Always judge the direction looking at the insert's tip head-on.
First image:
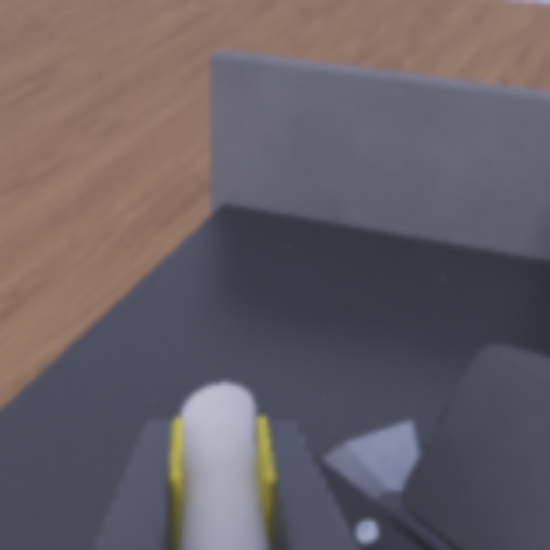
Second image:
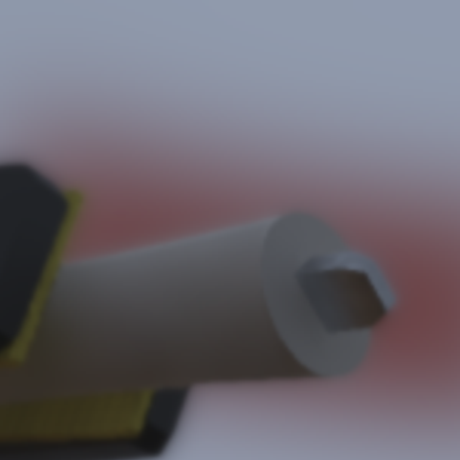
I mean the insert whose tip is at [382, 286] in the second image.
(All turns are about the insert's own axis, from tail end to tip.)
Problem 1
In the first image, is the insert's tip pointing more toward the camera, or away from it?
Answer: Away
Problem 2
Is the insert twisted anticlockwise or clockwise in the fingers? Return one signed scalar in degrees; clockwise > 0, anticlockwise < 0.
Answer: 25
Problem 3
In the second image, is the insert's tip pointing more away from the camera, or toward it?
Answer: Toward
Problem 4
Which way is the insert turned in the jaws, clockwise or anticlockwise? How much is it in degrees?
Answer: 25 degrees clockwise
